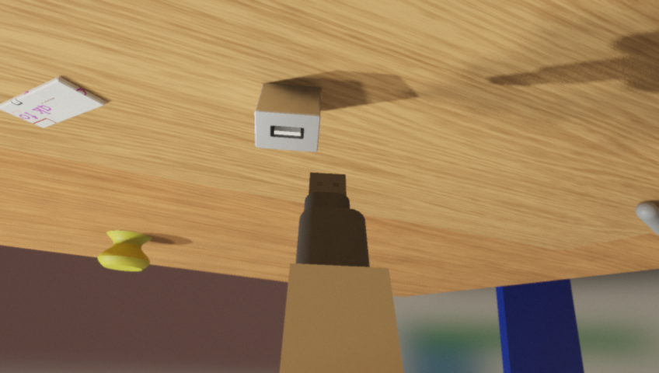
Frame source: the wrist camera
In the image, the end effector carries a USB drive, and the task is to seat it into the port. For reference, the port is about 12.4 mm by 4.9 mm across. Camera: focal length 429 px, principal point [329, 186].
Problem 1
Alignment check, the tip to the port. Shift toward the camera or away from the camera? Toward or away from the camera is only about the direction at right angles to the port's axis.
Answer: toward

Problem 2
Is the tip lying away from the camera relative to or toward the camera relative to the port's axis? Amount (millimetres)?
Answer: 3.8 mm away

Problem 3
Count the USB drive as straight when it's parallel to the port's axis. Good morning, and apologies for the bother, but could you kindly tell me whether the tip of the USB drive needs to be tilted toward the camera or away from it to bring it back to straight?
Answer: Away

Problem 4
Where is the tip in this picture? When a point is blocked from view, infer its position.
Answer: [327, 177]

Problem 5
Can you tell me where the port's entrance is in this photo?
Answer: [287, 132]

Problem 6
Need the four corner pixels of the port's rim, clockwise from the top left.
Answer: [270, 125], [304, 127], [303, 139], [270, 136]

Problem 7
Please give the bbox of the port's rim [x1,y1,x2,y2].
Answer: [270, 125, 304, 139]

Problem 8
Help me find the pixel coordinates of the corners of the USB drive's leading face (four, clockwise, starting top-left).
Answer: [309, 171], [345, 173], [344, 183], [309, 181]

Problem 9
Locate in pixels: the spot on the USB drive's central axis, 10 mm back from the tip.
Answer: [327, 198]

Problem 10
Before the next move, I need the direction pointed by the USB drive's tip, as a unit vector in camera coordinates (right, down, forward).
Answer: [0.01, -0.67, 0.74]

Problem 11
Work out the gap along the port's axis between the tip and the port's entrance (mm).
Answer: 20.7

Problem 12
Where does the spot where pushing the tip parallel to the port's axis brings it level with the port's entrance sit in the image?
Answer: [327, 144]

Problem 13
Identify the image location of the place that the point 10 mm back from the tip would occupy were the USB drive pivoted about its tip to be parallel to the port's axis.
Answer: [327, 196]

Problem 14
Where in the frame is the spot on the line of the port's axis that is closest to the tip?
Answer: [282, 164]

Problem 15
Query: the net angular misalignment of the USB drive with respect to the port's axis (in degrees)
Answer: 4.4
